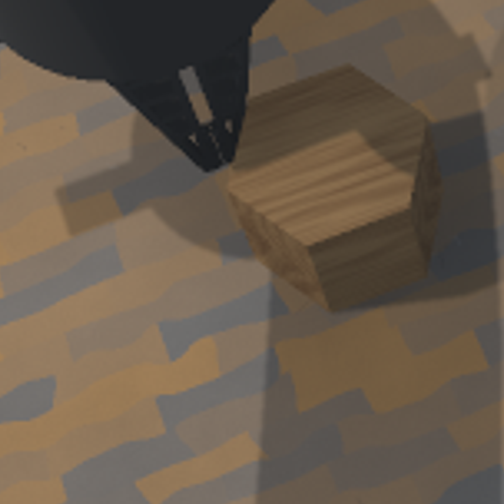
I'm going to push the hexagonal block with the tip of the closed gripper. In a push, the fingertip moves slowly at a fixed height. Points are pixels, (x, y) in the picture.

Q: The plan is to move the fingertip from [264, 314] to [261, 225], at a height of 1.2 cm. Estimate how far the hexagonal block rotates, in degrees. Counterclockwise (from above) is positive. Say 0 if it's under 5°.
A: -27
